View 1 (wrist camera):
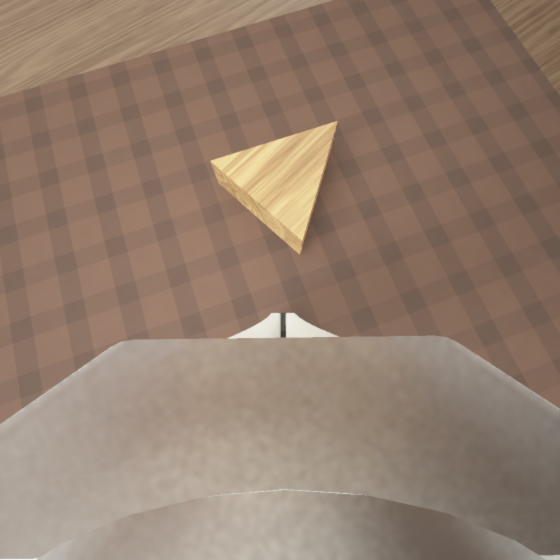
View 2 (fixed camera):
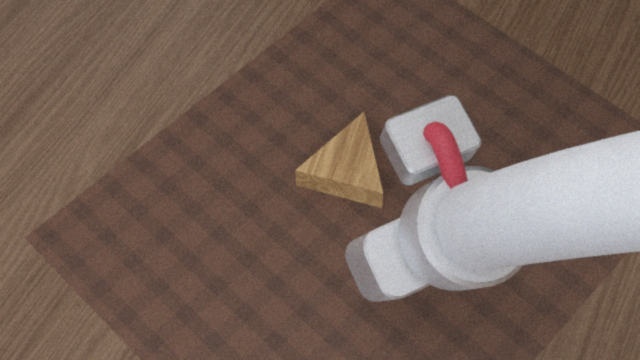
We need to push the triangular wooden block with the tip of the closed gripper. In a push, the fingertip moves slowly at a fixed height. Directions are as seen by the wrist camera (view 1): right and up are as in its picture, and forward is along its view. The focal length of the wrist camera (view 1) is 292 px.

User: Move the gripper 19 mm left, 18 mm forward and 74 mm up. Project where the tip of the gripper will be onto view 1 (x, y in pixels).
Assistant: (253, 202)

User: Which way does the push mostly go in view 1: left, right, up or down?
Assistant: up

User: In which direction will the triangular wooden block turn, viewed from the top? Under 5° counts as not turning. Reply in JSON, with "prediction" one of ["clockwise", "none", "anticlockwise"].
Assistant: {"prediction": "clockwise"}

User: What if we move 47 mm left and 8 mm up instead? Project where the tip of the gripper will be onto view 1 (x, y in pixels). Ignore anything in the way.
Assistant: (200, 309)

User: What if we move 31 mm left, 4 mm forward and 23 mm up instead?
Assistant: (230, 283)
